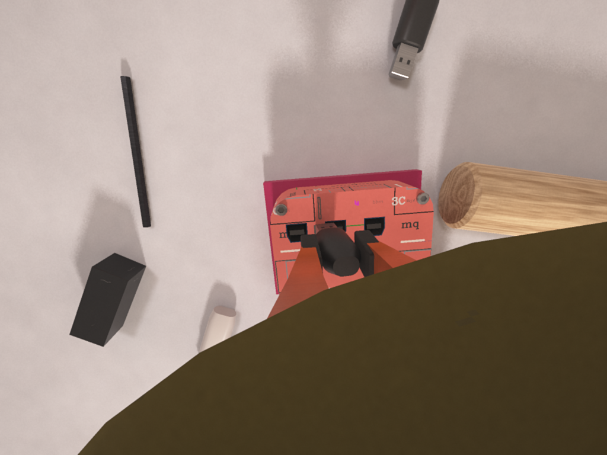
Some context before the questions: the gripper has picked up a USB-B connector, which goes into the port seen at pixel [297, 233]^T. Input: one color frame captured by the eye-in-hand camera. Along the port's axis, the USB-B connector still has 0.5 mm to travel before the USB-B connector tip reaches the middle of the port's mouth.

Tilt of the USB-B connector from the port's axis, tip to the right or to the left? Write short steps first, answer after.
Tip at [324, 231]
30 mm back along its center line: [341, 258]
If it were straight, that would be at [334, 258]
The difference has a component of 7.1 px to the right
At about 2.99 px/mm, that's 7.1 / 2.99 = 2.4 mm
Its rear end leans asin(2.4 / 30) = 5° that way, so its tip points to the left
Final answer: left
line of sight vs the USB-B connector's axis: 21°
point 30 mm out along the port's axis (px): [297, 260]
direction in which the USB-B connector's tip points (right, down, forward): [-0.11, -0.29, 0.95]
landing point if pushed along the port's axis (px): [324, 230]
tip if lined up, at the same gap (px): [297, 233]
